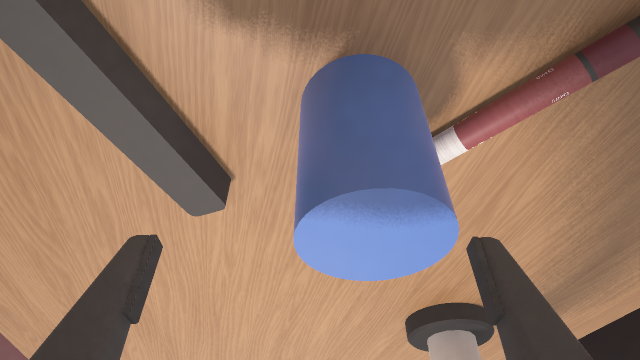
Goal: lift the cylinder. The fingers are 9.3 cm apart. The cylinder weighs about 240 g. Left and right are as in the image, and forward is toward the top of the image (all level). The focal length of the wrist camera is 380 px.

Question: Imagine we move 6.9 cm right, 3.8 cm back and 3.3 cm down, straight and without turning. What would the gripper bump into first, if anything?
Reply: The cylinder

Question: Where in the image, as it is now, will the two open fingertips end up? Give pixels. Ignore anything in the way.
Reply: (368, 225) and (582, 226)

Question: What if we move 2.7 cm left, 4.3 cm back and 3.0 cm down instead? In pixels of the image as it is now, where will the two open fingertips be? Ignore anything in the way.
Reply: (149, 237) and (361, 239)

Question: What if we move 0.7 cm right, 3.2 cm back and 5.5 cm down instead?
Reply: (231, 178) and (432, 180)

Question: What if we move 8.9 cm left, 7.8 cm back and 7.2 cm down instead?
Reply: (83, 210) and (243, 211)
